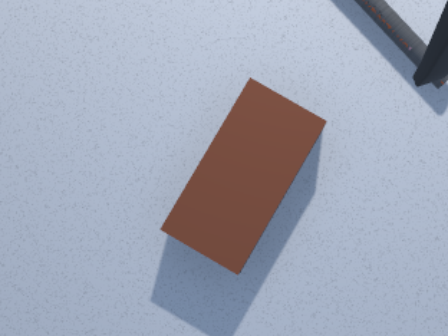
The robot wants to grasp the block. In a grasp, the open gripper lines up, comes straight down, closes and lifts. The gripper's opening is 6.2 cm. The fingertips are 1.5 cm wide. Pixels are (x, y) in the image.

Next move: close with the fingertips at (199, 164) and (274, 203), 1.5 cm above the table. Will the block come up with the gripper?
No.
